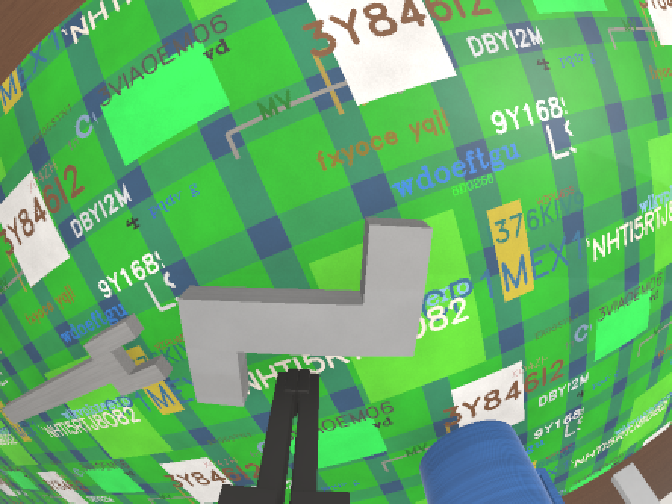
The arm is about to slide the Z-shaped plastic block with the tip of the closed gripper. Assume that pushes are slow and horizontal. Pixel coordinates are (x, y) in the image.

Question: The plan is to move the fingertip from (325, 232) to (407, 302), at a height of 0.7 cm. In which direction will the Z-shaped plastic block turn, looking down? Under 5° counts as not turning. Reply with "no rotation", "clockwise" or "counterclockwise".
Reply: clockwise
